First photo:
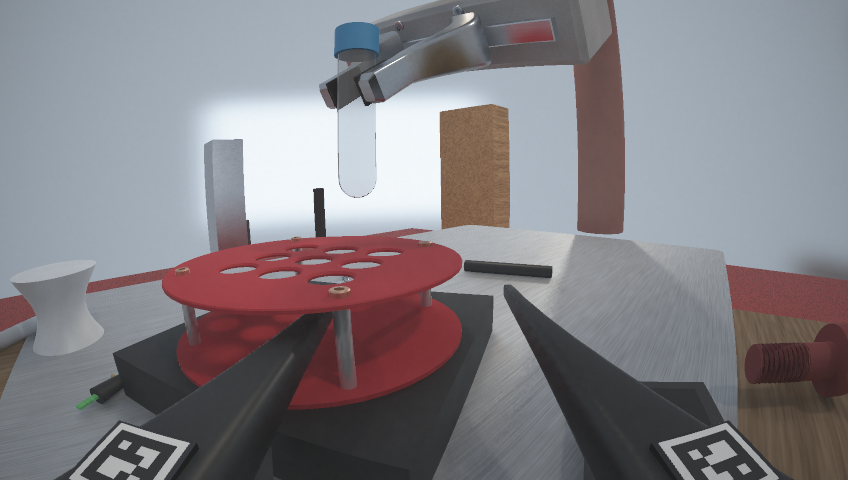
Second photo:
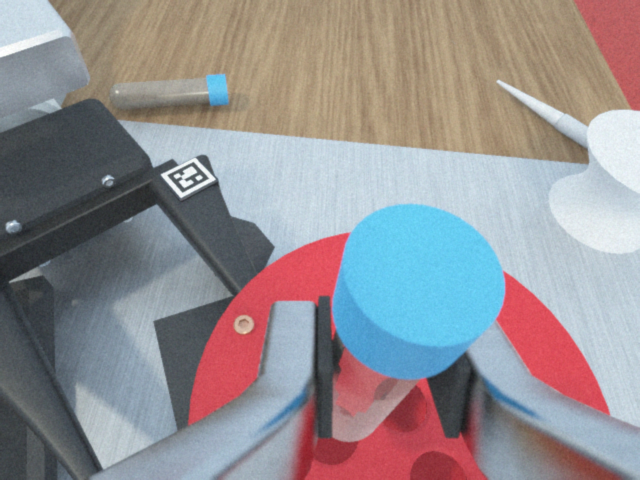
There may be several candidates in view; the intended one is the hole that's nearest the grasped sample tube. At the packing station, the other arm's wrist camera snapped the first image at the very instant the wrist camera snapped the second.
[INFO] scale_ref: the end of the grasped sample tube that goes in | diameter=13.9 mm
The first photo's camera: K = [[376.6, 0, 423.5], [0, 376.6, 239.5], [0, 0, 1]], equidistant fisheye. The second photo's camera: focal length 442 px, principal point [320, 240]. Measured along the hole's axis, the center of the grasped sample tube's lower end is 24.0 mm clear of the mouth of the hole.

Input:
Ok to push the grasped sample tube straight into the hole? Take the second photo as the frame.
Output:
Yes. It's lined up and straight, so slide it straight in.
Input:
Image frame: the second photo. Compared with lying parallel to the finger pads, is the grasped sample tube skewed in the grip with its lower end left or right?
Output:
left
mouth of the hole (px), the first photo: [360, 262]
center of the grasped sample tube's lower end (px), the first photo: [358, 197]
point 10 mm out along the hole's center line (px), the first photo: [359, 236]
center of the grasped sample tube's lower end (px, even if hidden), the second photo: [344, 413]
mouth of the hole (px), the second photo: [331, 432]
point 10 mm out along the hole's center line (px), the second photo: [335, 424]
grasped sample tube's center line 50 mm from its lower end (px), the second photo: [394, 321]
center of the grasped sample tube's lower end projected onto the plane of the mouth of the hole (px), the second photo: [332, 434]
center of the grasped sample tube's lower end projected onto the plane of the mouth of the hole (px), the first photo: [360, 262]
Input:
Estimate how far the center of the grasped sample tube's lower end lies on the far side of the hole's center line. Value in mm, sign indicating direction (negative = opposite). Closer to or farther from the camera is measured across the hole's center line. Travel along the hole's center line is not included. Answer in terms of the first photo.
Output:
+0.7
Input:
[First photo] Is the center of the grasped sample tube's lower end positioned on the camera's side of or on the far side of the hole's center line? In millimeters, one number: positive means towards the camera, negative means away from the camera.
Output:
-0.7
